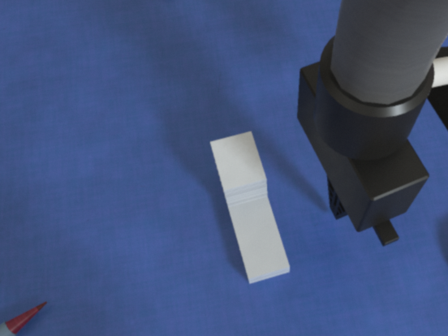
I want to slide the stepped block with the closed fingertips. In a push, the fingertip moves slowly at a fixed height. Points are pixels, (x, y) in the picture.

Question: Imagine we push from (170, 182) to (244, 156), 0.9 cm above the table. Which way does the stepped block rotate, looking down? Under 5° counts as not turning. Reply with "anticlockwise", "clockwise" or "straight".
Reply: clockwise

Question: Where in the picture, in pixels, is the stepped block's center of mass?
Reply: (246, 194)
